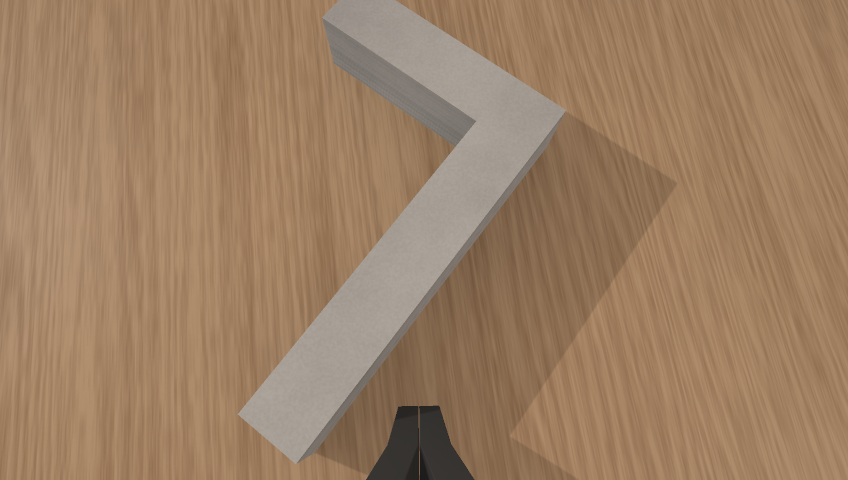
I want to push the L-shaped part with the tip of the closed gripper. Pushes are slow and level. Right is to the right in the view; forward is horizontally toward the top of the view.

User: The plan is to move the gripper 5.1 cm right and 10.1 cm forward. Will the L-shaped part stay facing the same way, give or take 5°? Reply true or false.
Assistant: true

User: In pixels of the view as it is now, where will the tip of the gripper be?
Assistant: [573, 100]
